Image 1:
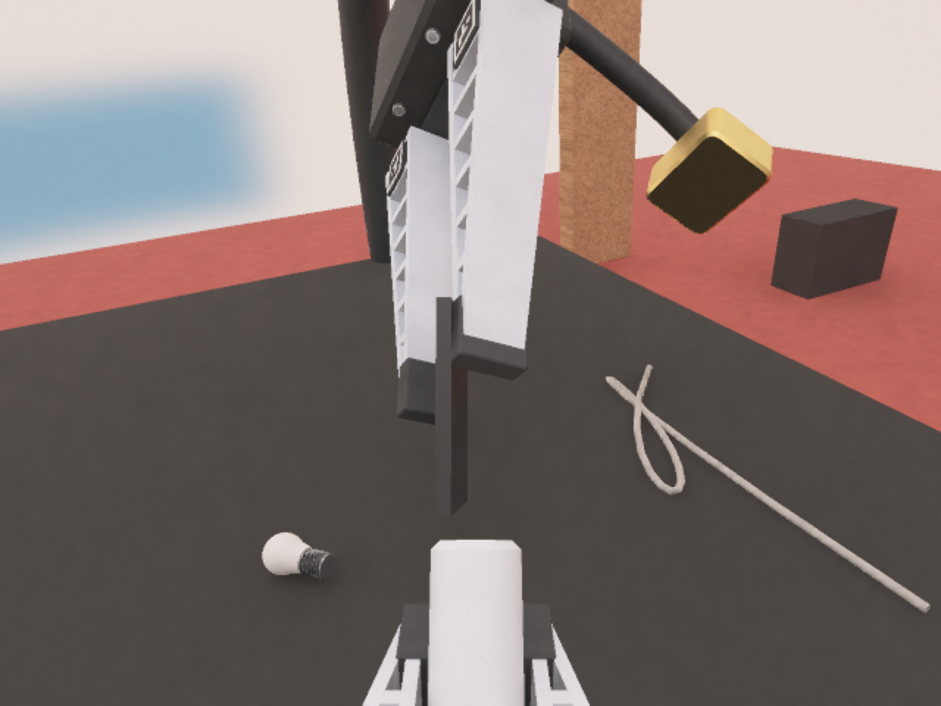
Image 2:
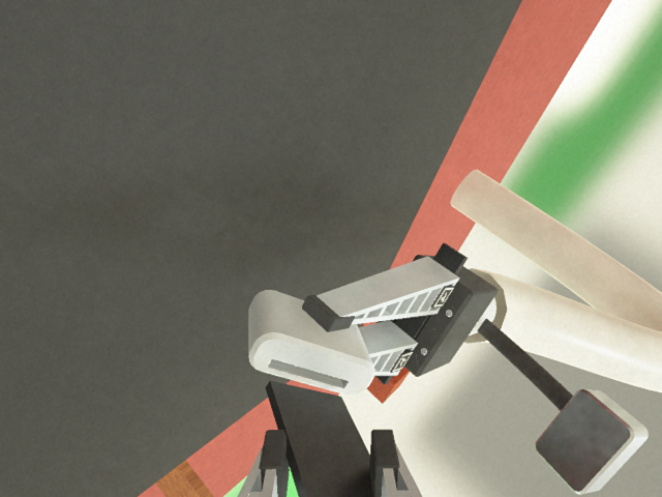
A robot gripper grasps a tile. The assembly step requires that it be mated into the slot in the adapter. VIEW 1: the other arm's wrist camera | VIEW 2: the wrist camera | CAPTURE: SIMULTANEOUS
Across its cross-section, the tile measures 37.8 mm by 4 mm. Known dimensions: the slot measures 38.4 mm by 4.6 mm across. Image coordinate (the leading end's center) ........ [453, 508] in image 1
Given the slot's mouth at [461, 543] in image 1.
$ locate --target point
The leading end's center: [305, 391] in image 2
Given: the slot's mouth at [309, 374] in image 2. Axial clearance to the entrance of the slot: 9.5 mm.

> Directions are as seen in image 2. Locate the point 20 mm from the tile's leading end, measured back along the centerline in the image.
[319, 428]
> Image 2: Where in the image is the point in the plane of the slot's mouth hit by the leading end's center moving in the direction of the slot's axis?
[302, 377]
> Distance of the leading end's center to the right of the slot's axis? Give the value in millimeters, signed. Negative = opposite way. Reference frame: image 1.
-2.3
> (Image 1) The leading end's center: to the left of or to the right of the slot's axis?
Left
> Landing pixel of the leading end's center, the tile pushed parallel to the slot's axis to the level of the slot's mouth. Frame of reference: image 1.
[452, 543]
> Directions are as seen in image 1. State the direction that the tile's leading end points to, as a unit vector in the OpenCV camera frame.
[0.00, 1.00, -0.09]
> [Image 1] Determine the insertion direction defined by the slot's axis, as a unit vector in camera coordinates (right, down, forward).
[0.00, 0.96, -0.29]
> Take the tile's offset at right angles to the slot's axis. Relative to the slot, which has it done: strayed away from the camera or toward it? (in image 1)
away
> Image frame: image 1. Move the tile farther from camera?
No
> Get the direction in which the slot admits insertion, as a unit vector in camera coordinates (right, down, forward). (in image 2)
[-0.18, -0.42, 0.89]
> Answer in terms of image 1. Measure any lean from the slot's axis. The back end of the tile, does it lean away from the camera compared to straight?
No
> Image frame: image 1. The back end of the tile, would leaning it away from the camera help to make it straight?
Yes
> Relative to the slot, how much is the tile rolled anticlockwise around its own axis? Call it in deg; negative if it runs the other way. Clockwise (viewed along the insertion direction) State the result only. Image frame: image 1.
-6
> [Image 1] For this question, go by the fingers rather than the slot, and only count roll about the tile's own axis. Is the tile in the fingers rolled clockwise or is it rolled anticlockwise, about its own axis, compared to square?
Clockwise
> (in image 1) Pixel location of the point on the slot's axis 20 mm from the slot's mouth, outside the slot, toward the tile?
[461, 469]
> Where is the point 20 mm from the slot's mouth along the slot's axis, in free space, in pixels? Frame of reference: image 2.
[315, 406]
